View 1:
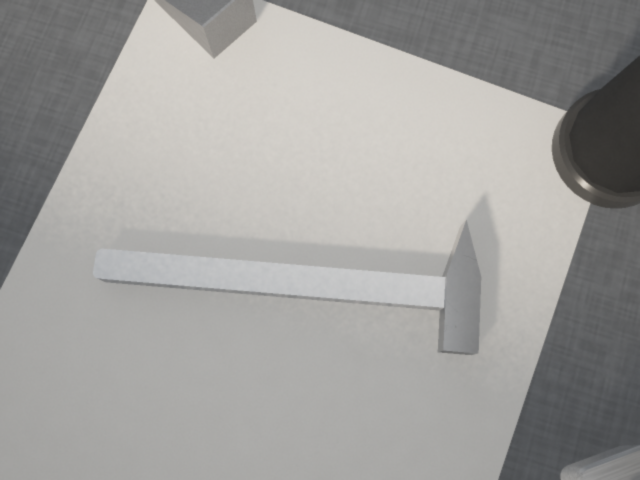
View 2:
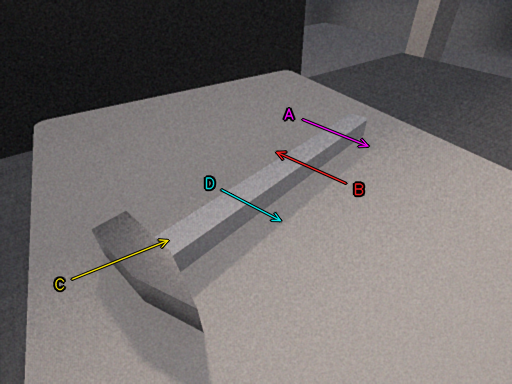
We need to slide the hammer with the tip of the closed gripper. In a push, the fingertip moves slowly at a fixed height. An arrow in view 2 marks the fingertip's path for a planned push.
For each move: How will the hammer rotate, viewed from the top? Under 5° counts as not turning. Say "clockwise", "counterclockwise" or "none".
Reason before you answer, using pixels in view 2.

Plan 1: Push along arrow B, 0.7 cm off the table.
Center of mass: (172, 244)
Path: (345, 183) to (276, 152)
Looking along the push, its line passes 13.9 cm right of the center of mass.
Pushing on the right turns it counterclockwise.
Answer: counterclockwise
